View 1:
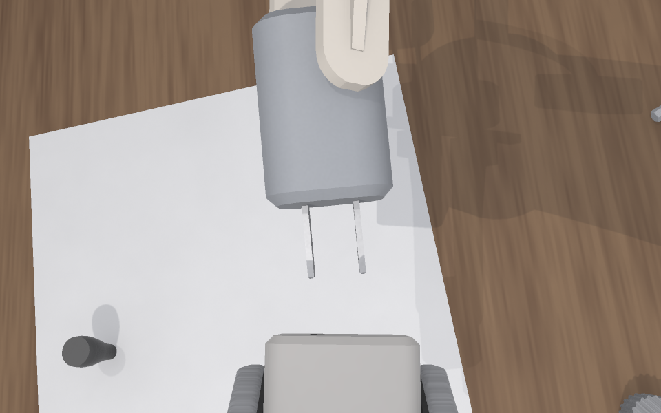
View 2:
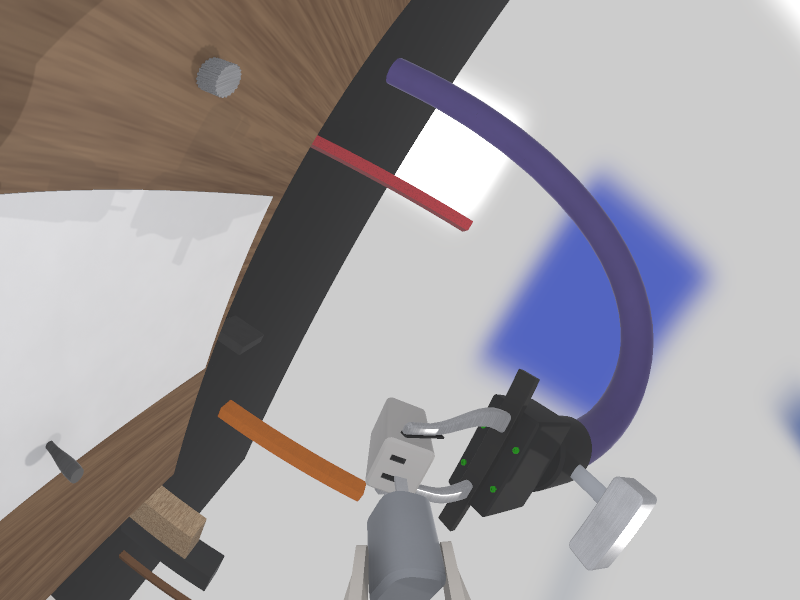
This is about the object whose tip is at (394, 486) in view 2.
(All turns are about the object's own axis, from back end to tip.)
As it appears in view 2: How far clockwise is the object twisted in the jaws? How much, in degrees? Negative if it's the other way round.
27
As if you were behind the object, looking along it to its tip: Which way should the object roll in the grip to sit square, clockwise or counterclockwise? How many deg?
counterclockwise, 27 deg
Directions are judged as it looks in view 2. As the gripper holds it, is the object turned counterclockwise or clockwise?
clockwise
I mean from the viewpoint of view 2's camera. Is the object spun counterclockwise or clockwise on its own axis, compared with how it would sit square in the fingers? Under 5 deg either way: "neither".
clockwise
